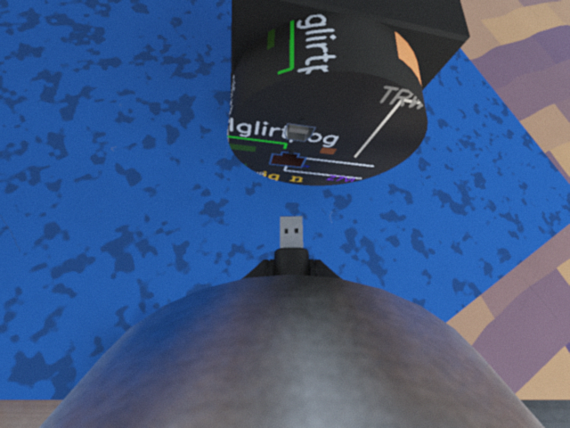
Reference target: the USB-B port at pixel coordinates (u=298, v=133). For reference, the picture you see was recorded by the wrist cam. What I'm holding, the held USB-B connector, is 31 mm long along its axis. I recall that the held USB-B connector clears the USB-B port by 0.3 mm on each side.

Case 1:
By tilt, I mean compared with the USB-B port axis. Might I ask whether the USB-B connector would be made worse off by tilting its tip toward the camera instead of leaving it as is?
No
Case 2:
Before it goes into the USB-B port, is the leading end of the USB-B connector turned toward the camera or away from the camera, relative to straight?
away
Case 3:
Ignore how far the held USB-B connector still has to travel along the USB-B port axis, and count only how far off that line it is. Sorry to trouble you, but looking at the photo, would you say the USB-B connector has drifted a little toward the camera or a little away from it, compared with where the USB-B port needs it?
away
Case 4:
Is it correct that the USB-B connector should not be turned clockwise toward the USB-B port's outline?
No
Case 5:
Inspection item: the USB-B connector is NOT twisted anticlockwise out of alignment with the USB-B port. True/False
False
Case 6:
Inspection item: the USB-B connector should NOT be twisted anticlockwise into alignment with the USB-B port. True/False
True
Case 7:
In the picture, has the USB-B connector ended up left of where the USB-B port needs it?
Yes
